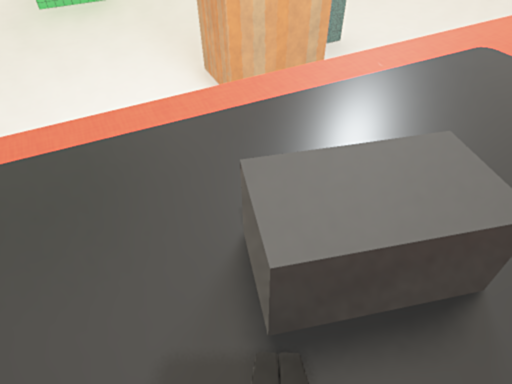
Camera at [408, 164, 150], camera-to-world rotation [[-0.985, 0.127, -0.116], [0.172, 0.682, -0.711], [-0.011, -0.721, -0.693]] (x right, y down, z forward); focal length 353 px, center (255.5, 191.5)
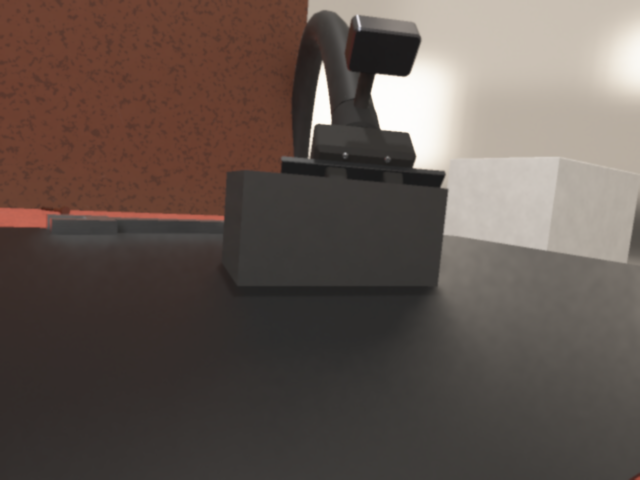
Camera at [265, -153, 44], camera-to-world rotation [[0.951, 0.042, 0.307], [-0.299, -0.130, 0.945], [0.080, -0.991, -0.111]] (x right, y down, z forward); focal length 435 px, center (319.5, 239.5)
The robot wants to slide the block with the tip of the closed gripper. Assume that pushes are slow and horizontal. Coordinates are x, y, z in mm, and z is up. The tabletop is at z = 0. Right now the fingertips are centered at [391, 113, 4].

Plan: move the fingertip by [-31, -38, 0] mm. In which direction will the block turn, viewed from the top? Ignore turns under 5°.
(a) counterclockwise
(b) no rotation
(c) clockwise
c

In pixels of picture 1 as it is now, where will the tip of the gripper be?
[324, 272]

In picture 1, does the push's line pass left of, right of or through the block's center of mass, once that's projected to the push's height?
Left of it

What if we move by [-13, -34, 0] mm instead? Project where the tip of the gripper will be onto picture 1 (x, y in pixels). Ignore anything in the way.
[288, 285]

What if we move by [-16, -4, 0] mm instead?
[312, 346]
